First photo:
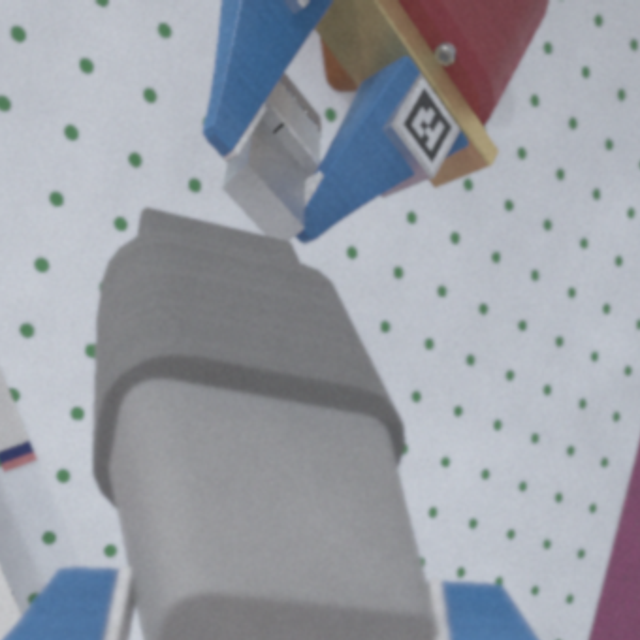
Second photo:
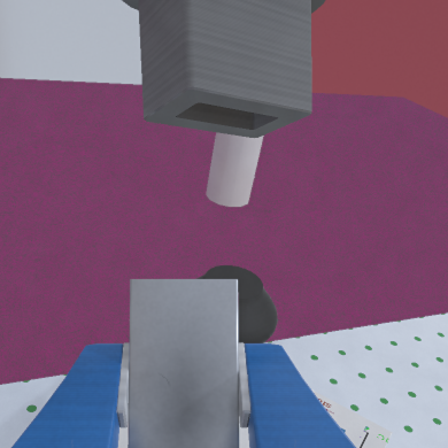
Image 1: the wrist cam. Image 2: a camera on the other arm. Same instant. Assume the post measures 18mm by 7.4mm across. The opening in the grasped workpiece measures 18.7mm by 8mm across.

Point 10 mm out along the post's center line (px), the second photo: [184, 228]
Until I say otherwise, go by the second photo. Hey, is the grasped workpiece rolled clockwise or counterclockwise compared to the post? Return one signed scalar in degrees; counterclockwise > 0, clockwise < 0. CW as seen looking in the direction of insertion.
31
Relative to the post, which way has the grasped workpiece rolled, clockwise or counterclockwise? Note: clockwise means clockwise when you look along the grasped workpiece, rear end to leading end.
Counterclockwise
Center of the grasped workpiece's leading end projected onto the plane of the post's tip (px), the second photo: [229, 289]
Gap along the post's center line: 32.9 mm
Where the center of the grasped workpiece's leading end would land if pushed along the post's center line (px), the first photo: [223, 191]
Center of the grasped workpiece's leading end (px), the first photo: [209, 270]
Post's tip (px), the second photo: [184, 284]
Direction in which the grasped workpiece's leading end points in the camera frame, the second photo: [0.04, 0.99, 0.11]
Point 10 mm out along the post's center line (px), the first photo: [261, 230]
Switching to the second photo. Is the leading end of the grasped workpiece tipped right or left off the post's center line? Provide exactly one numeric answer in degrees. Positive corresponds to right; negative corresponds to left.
2
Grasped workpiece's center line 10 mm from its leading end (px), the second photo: [226, 61]
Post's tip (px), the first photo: [263, 208]
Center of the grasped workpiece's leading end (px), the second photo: [228, 117]
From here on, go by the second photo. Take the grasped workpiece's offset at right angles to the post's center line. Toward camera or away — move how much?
4.3 mm toward the camera.
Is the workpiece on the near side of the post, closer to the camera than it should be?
No
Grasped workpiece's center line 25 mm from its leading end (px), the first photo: [223, 332]
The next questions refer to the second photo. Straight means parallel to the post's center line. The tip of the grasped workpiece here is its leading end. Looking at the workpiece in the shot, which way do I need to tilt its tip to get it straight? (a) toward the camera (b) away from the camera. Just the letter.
a
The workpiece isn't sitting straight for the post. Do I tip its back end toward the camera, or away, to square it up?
Away
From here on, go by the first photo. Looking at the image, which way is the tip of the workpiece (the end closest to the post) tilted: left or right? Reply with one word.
left
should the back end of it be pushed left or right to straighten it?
left
